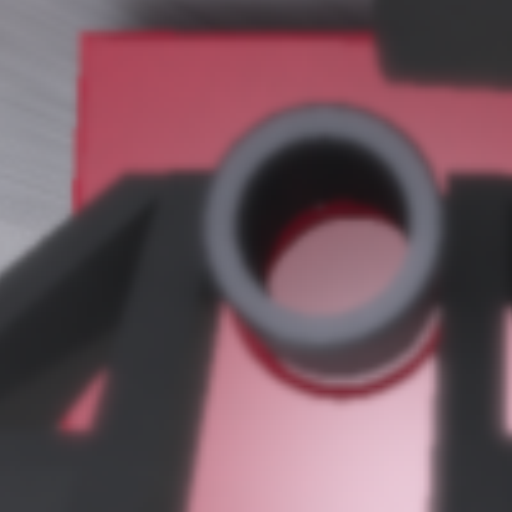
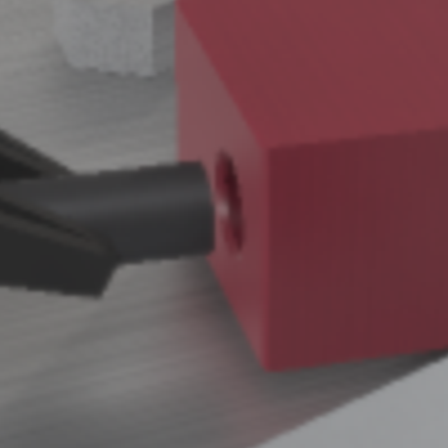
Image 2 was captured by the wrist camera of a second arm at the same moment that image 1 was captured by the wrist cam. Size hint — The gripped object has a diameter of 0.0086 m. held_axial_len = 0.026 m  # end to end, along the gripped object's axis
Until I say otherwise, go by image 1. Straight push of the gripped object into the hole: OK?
Yes. It's lined up and straight, so slide it straight in.
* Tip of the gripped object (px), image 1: (341, 276)
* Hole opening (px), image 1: (343, 280)
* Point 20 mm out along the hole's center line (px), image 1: (330, 242)
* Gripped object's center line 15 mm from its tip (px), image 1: (331, 248)
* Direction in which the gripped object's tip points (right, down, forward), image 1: [-0.05, 0.28, 0.96]
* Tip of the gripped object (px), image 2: (204, 207)
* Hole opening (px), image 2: (229, 204)
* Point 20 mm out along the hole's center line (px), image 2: (8, 230)
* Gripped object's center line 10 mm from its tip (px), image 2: (94, 220)
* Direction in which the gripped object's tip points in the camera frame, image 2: [0.94, -0.13, 0.30]
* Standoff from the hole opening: 2.3 mm
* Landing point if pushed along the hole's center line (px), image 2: (229, 204)
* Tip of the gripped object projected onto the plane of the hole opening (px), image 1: (342, 280)
